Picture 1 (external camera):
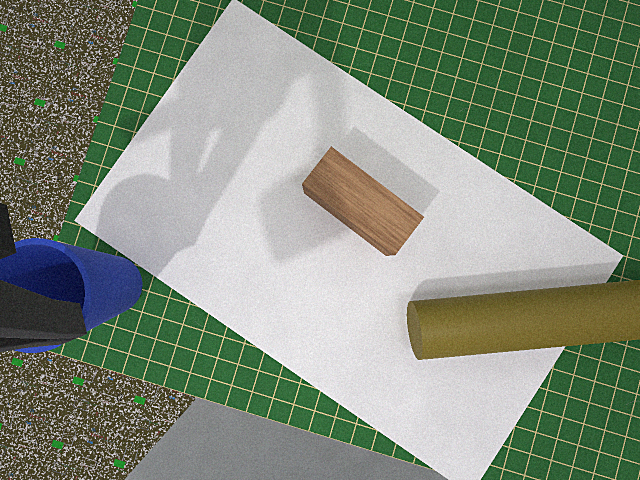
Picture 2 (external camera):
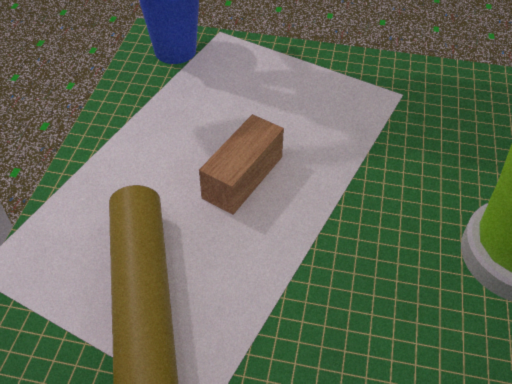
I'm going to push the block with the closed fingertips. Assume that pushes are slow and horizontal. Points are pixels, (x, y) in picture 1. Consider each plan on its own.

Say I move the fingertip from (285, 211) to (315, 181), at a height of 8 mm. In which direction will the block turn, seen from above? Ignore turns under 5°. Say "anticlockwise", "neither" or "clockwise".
clockwise

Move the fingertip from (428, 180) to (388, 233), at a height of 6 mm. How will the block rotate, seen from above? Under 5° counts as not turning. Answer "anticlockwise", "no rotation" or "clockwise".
clockwise

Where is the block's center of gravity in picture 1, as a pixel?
(360, 204)
